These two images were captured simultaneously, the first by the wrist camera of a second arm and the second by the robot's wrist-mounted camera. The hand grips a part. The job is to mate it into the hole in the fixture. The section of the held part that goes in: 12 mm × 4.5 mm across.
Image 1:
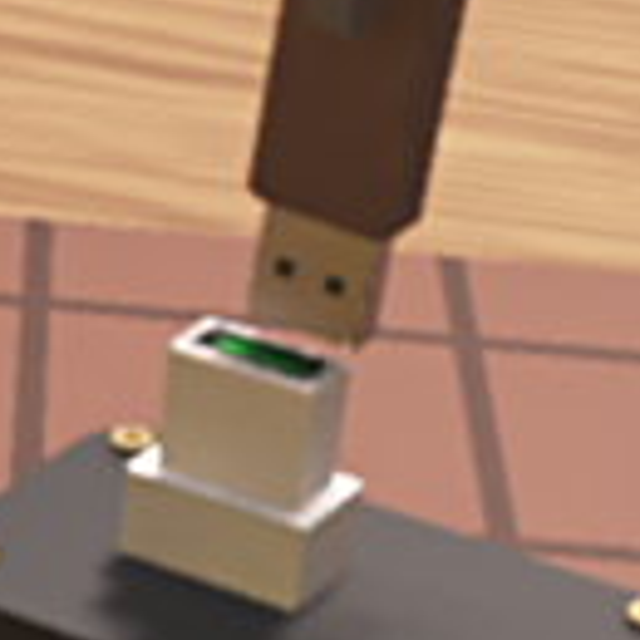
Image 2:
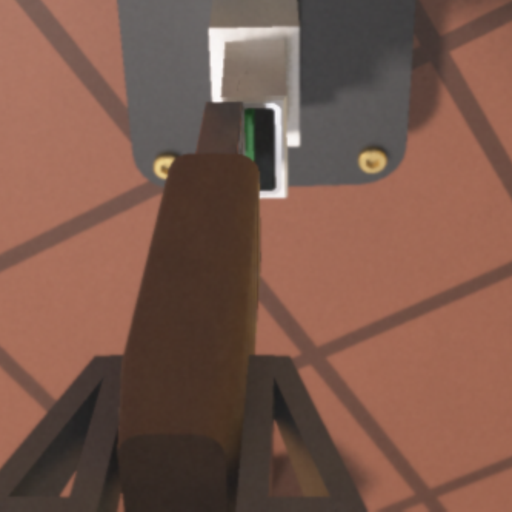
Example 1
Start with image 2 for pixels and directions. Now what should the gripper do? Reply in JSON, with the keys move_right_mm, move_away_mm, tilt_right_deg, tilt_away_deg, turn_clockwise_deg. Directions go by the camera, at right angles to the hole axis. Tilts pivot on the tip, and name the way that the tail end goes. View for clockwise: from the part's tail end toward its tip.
{"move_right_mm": 3.5, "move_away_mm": 3.0, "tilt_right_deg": 3, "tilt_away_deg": 2, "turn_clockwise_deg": 0}
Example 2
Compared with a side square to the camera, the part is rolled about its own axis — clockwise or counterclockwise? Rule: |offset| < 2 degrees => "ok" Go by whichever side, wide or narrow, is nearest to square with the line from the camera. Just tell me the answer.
counterclockwise
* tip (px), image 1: [309, 326]
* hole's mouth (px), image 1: [260, 352]
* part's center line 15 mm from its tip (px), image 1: [338, 178]
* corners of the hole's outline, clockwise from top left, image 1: [188, 342], [214, 325], [331, 363], [307, 381]
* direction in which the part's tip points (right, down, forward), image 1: [-0.17, 0.84, 0.51]
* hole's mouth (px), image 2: [254, 150]
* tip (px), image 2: [226, 143]
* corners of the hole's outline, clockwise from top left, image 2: [232, 108], [275, 107], [276, 190], [235, 192]
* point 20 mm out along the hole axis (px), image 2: [253, 280]
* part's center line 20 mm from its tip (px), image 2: [207, 271]
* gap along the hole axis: 2.6 mm
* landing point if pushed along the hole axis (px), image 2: [227, 129]
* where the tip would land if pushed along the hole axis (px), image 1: [305, 351]
